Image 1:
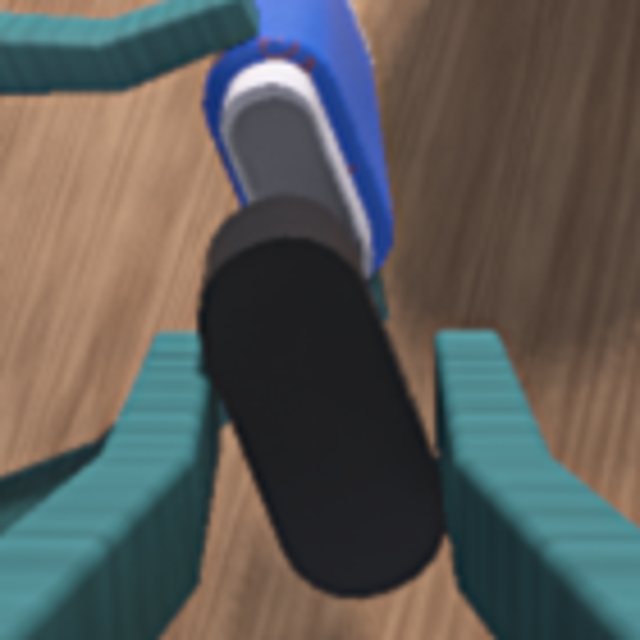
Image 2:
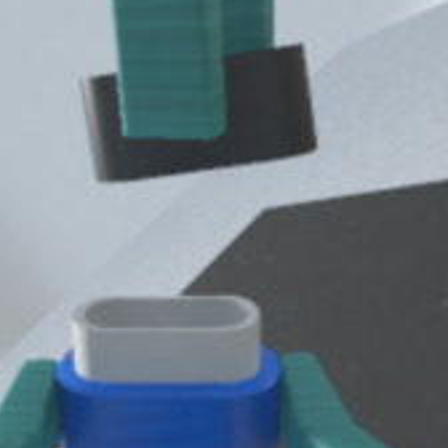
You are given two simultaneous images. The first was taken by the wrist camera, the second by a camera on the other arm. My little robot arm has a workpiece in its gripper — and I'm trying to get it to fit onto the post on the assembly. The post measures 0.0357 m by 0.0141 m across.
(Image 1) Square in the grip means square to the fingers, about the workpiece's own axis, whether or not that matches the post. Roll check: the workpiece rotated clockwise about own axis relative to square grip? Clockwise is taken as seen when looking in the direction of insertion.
no

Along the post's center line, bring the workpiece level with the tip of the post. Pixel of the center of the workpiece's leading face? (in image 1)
(315, 247)

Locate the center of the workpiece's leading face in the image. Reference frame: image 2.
(205, 163)

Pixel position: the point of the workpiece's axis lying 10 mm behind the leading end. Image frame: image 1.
(318, 385)

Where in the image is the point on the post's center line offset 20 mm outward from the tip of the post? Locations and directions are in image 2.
(161, 212)

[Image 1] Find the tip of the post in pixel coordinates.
(296, 196)

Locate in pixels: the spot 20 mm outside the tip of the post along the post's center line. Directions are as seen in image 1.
(293, 257)

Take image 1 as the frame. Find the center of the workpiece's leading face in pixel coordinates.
(314, 352)

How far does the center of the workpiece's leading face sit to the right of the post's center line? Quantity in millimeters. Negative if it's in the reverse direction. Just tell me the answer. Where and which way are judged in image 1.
3.1

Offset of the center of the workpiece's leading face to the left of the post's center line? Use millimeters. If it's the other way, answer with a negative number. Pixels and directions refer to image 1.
-3.1

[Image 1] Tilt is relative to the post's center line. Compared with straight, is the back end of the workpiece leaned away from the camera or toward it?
Toward the camera

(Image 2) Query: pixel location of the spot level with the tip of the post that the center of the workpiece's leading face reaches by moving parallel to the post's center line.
(209, 312)

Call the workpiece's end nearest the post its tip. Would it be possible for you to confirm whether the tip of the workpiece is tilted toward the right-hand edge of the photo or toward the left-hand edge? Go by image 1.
It is tilted toward the left-hand edge.

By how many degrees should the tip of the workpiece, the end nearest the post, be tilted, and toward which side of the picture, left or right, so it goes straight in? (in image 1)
3° to the right

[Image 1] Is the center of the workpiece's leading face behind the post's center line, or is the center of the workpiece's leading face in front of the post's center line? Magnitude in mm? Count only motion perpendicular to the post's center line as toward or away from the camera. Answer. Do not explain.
7.8 mm behind

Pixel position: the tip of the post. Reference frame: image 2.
(165, 312)

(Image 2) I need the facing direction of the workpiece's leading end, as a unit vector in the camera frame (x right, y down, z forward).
[0.16, 0.98, 0.09]

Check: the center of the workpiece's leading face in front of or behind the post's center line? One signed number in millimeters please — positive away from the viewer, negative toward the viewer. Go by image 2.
-0.5

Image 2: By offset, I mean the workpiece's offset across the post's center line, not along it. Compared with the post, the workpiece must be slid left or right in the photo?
Left

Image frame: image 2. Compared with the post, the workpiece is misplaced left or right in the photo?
Right
